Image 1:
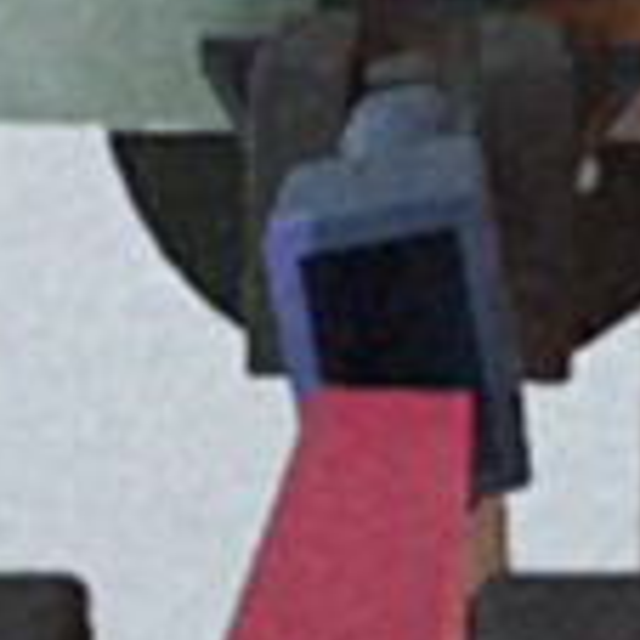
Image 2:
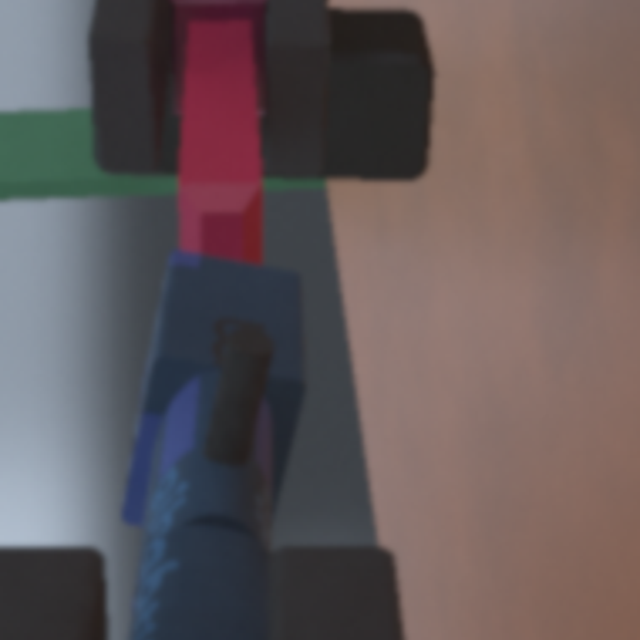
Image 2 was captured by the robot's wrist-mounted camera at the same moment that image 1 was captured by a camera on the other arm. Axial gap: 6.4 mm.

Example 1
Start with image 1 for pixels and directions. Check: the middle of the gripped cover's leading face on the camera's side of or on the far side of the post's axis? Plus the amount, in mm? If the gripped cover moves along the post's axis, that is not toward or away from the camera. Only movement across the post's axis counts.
Camera's side, 4.9 mm

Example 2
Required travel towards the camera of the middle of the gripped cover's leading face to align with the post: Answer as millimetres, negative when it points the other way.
-4.9

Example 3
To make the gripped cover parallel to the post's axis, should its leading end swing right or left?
Left

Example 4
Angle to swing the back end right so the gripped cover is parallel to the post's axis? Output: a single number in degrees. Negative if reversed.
2.5

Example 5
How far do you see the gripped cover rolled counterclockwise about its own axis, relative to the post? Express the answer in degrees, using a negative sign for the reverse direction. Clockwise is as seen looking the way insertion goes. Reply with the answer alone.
-11.8

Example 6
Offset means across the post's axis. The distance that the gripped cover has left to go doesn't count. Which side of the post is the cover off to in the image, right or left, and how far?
Left, 1.1 mm

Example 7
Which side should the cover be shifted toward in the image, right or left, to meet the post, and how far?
Right, 1.1 mm

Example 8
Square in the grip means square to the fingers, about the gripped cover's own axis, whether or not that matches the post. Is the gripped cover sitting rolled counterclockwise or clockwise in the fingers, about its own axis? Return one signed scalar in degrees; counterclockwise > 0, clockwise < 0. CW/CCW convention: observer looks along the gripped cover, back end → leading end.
-11.8
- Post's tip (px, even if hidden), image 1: (390, 500)
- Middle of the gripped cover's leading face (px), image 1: (398, 360)
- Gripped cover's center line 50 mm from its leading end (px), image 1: (414, 168)
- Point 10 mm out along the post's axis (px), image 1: (403, 434)
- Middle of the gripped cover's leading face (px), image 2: (220, 335)
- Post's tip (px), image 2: (221, 249)
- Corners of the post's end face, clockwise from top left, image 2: (199, 213), (241, 212), (242, 286), (201, 287)
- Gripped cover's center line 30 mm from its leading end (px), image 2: (201, 590)
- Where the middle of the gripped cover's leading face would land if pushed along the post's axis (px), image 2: (220, 296)
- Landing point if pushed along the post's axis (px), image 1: (389, 397)
